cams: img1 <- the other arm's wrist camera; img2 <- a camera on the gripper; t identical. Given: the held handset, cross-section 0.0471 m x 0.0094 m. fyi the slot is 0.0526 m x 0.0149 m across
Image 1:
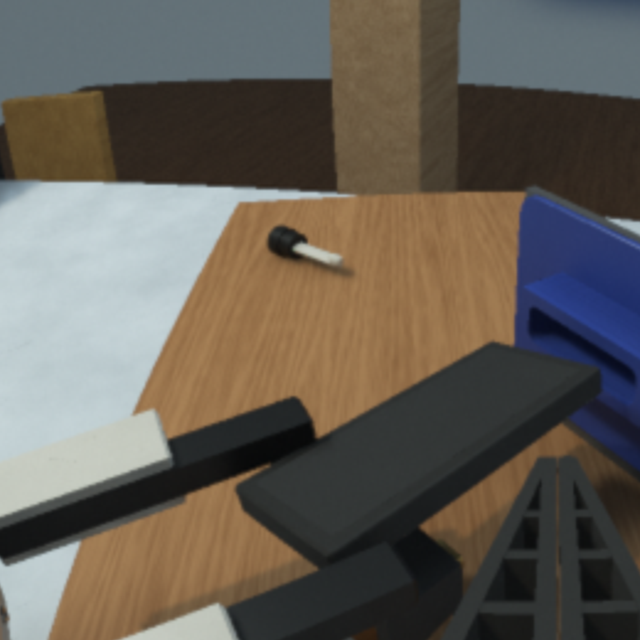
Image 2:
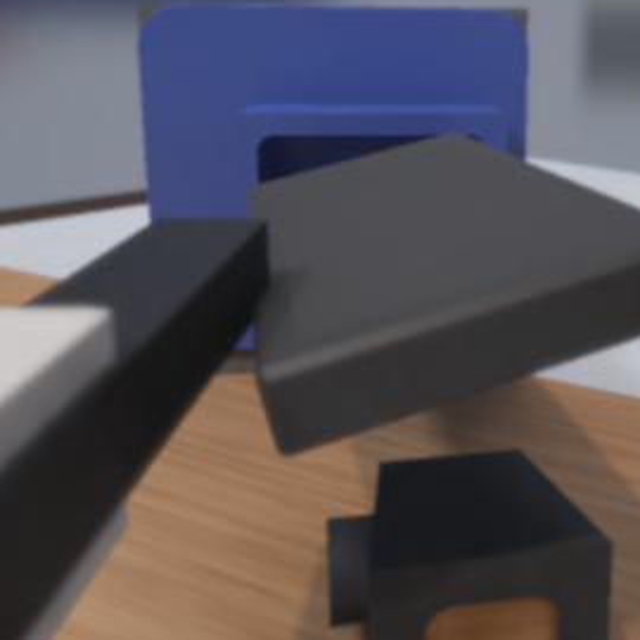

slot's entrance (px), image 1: (578, 353)
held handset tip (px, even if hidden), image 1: (545, 364)
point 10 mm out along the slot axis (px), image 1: (556, 364)
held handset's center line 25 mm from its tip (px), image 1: (494, 397)
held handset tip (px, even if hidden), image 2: (360, 178)
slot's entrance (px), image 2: (373, 166)
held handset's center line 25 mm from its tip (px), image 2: (378, 199)
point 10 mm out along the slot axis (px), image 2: (372, 174)
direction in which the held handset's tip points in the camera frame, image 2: [-0.26, -0.17, 0.95]
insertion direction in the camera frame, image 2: [-0.10, -0.19, 0.98]
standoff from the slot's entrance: 13.0 mm
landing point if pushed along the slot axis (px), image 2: (362, 168)
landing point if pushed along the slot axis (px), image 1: (573, 351)
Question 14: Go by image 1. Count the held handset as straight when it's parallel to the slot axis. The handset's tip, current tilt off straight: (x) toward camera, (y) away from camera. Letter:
y
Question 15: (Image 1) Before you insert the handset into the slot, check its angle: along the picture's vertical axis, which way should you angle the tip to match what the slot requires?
Down
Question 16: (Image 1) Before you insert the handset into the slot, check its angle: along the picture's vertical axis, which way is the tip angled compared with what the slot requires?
Up
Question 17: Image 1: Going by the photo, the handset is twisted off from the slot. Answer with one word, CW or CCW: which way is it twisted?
CCW
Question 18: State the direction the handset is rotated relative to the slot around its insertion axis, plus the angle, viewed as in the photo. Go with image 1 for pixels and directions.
counterclockwise, 14°
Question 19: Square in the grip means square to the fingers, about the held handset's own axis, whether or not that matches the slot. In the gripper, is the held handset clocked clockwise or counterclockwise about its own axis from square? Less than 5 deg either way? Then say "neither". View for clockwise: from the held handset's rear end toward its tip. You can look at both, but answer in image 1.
counterclockwise
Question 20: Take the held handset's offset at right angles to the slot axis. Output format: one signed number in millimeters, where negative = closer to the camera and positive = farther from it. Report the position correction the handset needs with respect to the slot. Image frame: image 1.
-2.0
